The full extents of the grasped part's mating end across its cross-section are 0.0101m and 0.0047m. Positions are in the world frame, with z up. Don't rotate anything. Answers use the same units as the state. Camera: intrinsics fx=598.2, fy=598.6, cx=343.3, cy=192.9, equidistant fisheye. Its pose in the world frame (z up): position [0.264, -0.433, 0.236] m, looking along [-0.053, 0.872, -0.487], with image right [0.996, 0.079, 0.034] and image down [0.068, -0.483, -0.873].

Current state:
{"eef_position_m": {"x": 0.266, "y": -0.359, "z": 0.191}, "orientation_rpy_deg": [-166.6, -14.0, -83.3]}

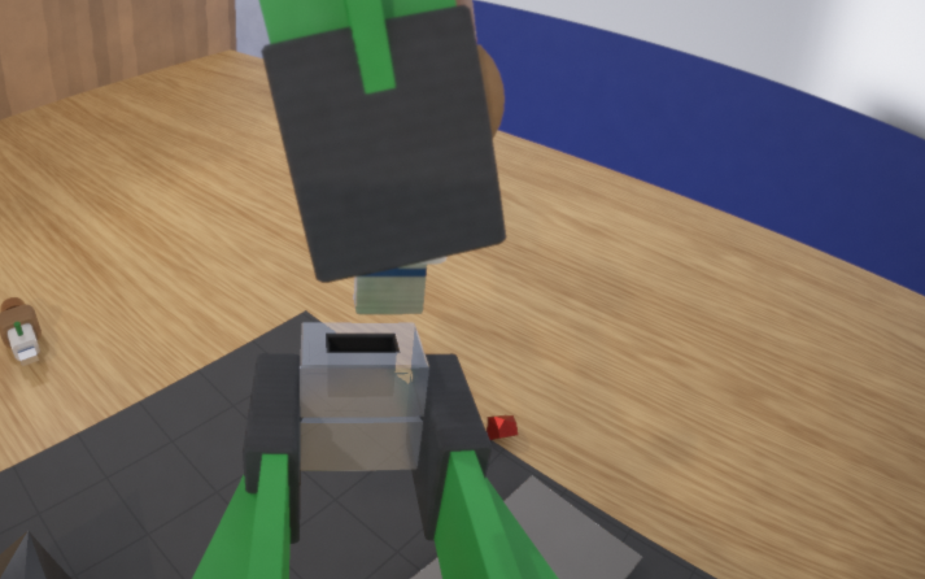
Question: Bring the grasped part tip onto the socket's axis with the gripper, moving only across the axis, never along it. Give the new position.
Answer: {"x": 0.262, "y": -0.350, "z": 0.189}

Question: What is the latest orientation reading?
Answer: [-166.6, -14.0, -83.3]

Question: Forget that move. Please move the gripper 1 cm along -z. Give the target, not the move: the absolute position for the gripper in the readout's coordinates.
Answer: {"x": 0.266, "y": -0.359, "z": 0.181}
